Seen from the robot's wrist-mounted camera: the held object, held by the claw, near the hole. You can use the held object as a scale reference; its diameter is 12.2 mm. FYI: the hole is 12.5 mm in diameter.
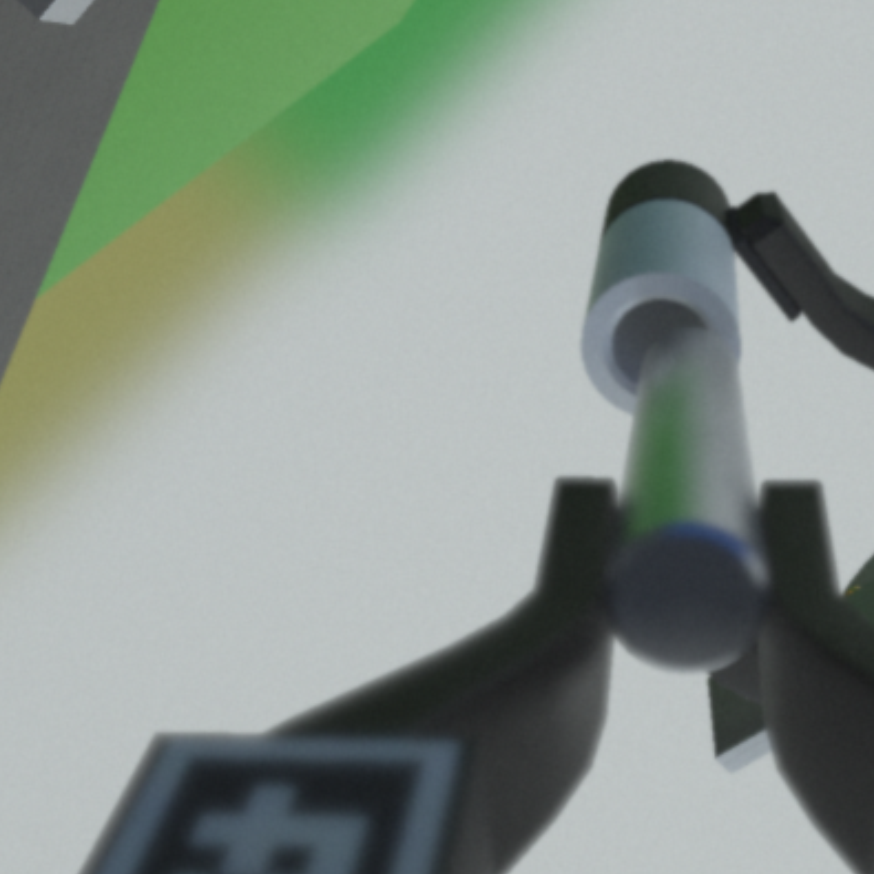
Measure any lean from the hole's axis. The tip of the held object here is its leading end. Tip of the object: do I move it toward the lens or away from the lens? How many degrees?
Toward the lens, 11°
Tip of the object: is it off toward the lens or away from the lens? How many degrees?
Away from the lens, 11°
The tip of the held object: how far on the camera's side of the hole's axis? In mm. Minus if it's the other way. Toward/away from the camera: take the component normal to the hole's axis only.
-2.5
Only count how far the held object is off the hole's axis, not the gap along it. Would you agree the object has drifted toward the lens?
No
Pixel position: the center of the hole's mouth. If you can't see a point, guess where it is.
[661, 349]
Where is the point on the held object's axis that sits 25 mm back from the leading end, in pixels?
[689, 430]
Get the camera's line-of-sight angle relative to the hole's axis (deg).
24
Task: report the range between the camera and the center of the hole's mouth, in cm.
16.1 cm
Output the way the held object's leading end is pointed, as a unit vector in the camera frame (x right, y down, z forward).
[0.01, -0.34, 0.94]
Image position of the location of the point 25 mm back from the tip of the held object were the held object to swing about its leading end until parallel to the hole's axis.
[688, 473]
